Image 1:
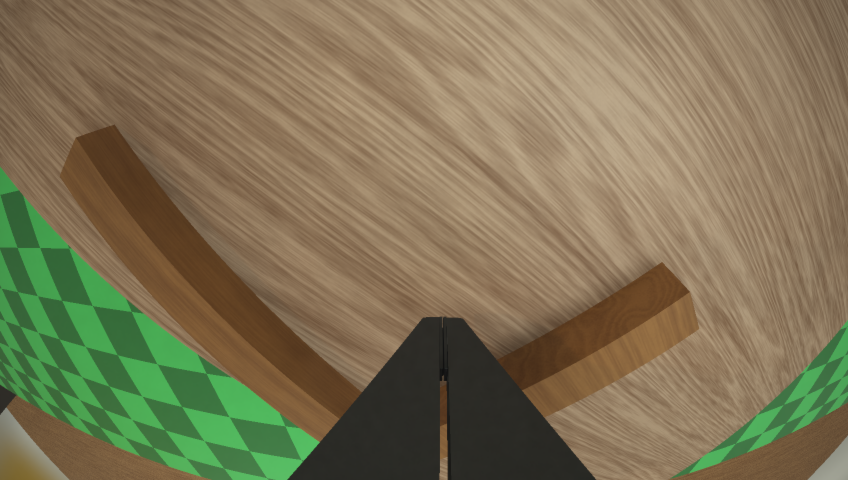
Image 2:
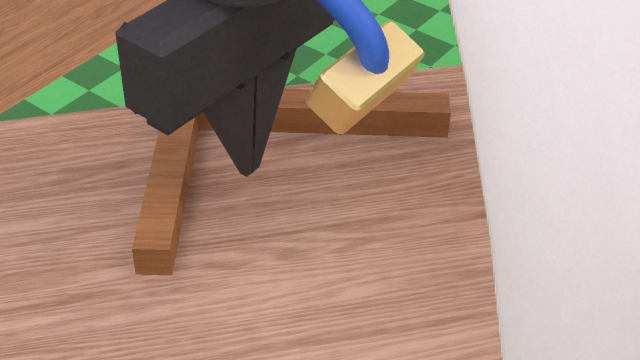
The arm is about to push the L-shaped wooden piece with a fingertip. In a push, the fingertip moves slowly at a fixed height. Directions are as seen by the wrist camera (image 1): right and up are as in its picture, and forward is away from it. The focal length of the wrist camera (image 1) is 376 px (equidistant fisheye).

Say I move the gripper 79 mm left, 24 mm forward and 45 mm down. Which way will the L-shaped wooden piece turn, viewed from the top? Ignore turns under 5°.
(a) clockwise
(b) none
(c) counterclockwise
b

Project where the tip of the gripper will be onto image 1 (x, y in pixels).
[237, 409]

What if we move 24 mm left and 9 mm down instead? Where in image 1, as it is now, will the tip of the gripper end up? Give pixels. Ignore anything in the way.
[357, 353]
